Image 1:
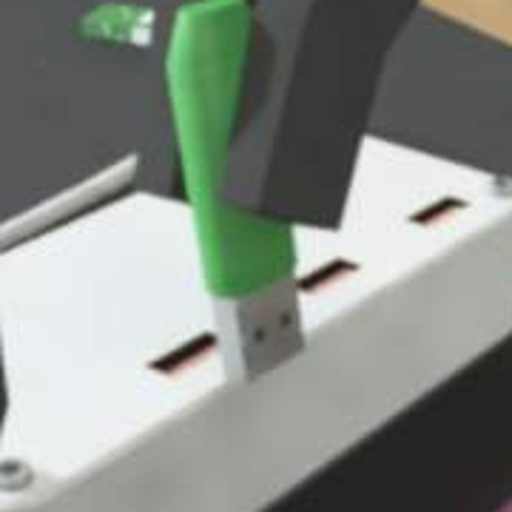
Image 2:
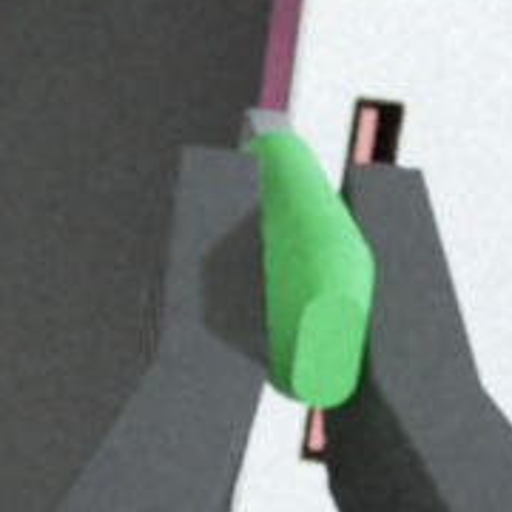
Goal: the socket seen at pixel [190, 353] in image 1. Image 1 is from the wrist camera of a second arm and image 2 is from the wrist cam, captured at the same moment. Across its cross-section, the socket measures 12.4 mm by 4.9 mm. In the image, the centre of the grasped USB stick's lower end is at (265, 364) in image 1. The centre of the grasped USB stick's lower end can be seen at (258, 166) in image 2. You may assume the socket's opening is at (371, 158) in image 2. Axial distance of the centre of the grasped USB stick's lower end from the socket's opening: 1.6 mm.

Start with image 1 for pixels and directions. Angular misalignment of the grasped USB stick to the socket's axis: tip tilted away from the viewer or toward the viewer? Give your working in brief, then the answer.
If it were straight, the grasped USB stick would be seen about 60° from end-on
It's seen about 67° from end-on
Its back end leans 67 - 60 = 7° away from the viewer, so its tip points toward the viewer
So: Toward
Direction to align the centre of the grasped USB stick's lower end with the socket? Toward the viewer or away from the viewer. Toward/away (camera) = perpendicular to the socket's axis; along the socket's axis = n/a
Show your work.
Image 1: tip at (265, 364), socket at (190, 353)
Image 2: tip at (258, 166), socket at (371, 158)
Let g be the gap along the axis, d the offset away from image 1's camera, and s the offset to the right in image 1
s ≈ 9.9 mm
In image 1 it looks -1.8 mm out along the axis: 0.87 g + 0.5 d - 0.01 s = -1.8
In image 2 it looks -0.6 mm out along the axis: 0.25 g + 0.86 d + 0.44 s = -0.6
Solving: g = 1.6 mm, d = -6.2 mm
So: Away
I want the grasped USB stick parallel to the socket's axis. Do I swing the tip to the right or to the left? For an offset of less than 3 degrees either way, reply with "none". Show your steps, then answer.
Tip at (265, 364)
30 mm back along its center line: (232, 142)
If it were straight, that would be at (261, 150)
The difference has a component of 28.0 px to the left
At about 8.24 px/mm, that's 28.0 / 8.24 = 3.4 mm
Its back end leans asin(3.4 / 30) = 7° that way, so its tip points to the right
So: Left
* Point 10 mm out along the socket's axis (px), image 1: (186, 287)
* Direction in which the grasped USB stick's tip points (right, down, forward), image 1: [0.08, 0.88, 0.46]
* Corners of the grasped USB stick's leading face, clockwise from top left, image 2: (244, 107), (287, 112), (271, 222), (229, 218)
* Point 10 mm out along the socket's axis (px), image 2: (373, 184)
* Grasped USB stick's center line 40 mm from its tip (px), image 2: (315, 314)
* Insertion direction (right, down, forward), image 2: [0.10, -0.34, 0.94]
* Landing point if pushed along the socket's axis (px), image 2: (259, 162)
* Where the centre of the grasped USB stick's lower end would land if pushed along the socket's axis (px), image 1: (265, 374)
